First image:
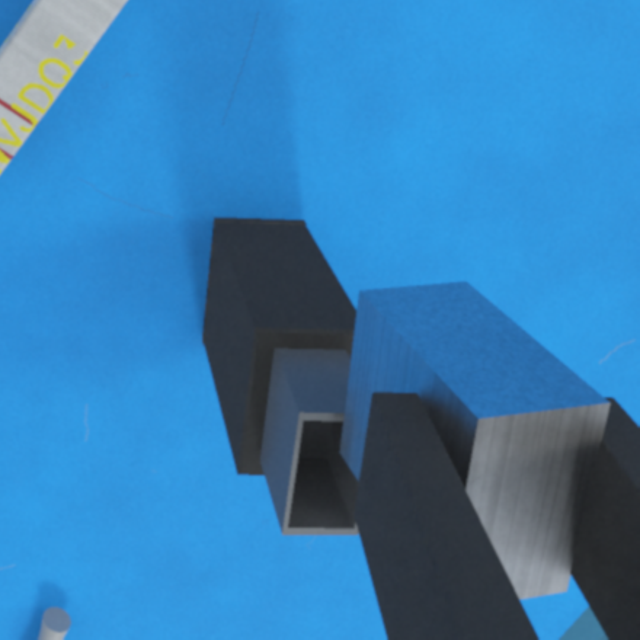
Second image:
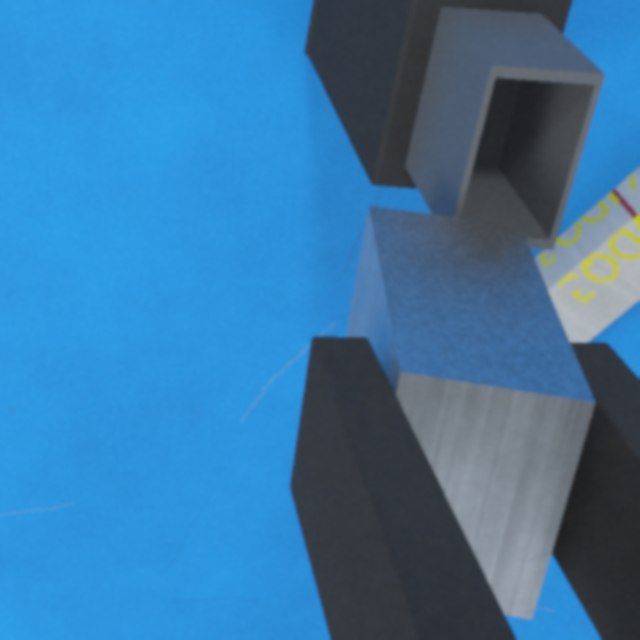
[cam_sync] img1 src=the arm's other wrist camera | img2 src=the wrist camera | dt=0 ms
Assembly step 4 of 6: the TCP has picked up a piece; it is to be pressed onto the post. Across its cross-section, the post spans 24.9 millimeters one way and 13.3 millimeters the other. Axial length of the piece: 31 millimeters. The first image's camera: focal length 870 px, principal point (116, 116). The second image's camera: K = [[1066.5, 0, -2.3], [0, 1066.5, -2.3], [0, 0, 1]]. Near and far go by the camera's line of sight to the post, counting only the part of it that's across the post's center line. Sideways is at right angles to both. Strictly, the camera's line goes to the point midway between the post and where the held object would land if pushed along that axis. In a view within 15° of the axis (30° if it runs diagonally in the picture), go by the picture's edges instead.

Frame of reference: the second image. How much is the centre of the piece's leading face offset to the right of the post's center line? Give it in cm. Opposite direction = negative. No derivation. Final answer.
-2.00
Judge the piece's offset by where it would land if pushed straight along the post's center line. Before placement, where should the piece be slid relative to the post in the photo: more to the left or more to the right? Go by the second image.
It should be slid more to the right.
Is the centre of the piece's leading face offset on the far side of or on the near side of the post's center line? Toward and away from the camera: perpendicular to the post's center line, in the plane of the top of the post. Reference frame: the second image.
Far side
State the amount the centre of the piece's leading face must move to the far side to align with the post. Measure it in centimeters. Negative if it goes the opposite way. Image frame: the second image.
-1.29
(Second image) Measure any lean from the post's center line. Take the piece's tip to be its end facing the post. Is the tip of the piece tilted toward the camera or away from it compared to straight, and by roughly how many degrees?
Away from the camera, 5°
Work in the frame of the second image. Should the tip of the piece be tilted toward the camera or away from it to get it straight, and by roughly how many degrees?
Toward the camera, 5°
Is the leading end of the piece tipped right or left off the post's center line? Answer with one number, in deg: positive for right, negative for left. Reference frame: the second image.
7
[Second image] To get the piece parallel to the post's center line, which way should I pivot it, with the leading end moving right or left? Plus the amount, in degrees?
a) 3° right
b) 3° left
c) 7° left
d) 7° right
c
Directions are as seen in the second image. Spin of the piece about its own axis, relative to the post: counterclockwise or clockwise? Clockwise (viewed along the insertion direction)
Counterclockwise
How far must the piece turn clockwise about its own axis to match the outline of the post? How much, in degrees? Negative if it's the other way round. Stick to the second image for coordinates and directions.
2
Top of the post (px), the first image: (329, 475)
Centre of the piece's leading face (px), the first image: (400, 367)
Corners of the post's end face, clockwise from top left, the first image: (299, 412), (379, 413), (357, 535), (282, 535)
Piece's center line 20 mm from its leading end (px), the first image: (473, 451)
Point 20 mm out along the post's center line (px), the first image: (367, 572)
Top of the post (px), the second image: (523, 160)
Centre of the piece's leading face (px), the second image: (423, 311)
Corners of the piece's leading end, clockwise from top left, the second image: (368, 204), (520, 224), (475, 412), (335, 389)
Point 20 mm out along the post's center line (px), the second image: (597, 257)
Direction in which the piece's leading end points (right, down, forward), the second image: [0.21, -0.36, 0.91]
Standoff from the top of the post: 0.15 cm
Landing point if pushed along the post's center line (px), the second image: (419, 304)
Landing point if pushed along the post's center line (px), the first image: (397, 362)
